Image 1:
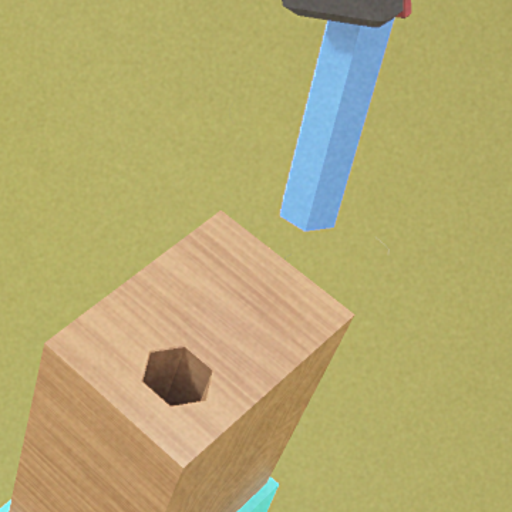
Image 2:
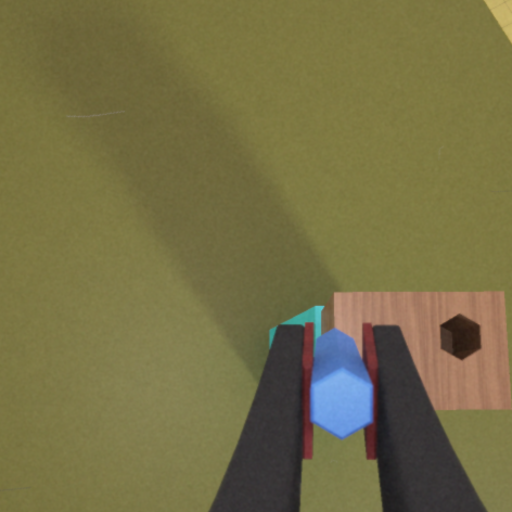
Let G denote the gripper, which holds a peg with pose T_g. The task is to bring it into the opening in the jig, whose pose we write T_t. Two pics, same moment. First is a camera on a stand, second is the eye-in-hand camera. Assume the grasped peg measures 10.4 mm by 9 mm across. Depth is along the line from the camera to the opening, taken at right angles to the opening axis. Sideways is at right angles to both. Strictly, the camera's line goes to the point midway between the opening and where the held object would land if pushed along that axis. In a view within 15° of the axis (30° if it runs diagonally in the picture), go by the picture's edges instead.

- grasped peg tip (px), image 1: [307, 213]
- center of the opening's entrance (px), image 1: [178, 375]
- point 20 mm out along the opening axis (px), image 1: [205, 300]
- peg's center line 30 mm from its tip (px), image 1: [348, 64]
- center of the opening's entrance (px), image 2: [460, 336]
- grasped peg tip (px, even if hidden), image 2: [334, 349]
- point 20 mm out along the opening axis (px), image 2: [480, 331]
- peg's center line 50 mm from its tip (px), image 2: [338, 378]
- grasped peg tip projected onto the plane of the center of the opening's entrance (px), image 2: [331, 350]
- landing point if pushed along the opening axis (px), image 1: [288, 258]

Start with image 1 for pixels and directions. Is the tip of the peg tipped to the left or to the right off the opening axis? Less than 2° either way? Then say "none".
right

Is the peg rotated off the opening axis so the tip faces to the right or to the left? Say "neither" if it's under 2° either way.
right

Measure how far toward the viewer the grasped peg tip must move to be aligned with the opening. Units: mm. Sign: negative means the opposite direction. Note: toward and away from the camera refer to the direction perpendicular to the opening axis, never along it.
33

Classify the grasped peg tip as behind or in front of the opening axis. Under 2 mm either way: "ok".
behind

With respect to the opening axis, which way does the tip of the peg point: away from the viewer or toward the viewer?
toward

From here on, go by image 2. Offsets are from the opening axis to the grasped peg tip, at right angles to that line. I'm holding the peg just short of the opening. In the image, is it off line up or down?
down

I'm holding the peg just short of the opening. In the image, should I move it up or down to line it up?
up
